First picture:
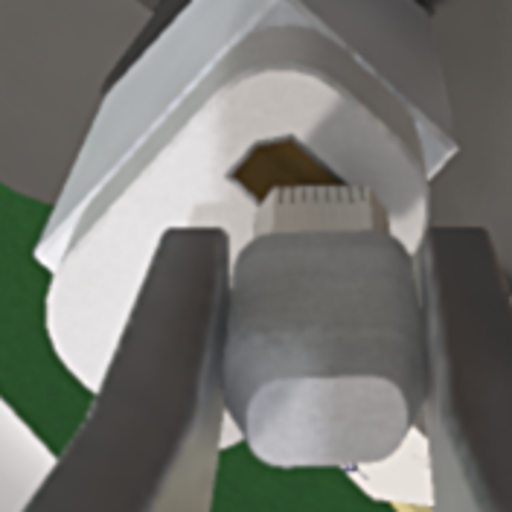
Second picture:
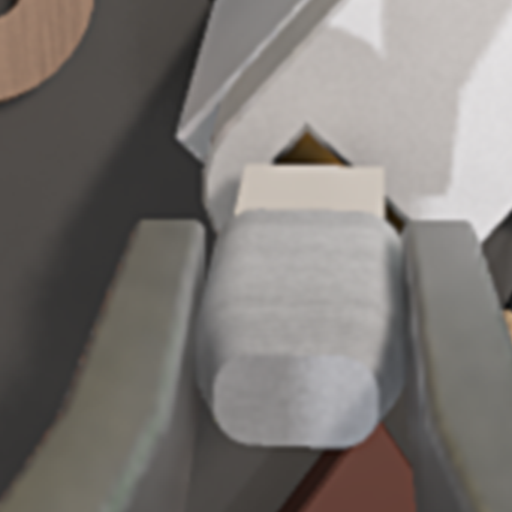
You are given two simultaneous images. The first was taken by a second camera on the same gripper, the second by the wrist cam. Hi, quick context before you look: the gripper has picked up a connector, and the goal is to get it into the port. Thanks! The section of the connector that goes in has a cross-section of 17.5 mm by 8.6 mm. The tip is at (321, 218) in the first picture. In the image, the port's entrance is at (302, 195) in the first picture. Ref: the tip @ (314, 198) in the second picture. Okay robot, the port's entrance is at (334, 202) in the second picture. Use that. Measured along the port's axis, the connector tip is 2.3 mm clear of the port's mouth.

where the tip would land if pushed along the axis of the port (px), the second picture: (314, 189)
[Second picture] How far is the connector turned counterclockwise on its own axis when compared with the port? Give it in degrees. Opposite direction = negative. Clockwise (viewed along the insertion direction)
43
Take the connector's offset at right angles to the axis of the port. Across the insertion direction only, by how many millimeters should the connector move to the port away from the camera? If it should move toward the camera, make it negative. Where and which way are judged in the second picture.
+1.7 mm
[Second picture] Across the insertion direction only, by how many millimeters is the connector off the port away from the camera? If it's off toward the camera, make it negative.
-1.7 mm
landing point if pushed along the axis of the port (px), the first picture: (321, 208)
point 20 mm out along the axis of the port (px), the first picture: (297, 289)
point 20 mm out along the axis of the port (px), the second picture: (333, 302)
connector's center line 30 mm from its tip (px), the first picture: (326, 382)
